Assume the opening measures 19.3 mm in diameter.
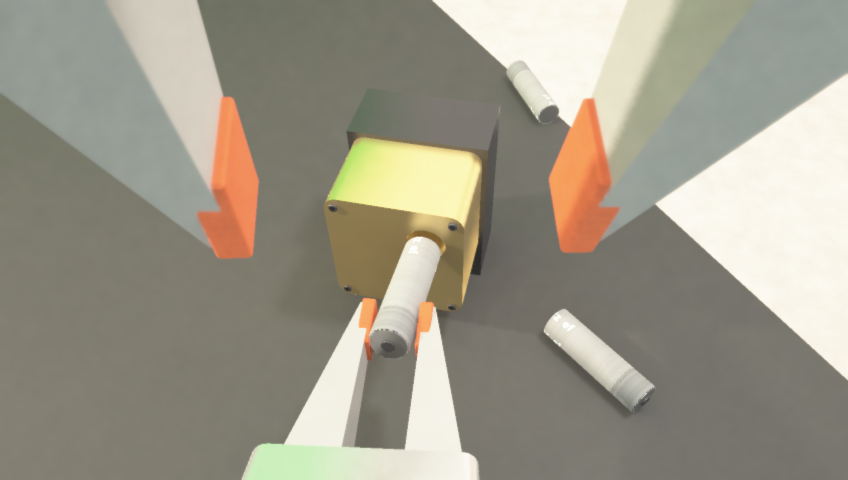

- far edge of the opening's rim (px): (421, 256)
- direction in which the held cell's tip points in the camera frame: [0.22, -0.59, 0.77]
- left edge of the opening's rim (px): (407, 238)
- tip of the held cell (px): (422, 251)
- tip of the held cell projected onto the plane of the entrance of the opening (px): (425, 244)
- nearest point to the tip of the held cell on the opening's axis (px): (423, 251)
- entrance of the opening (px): (425, 244)

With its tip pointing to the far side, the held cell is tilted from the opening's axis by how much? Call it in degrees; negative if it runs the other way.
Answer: 11

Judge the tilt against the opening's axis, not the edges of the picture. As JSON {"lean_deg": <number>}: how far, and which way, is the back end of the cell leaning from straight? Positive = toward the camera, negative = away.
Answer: {"lean_deg": 11}
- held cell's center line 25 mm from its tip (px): (410, 283)
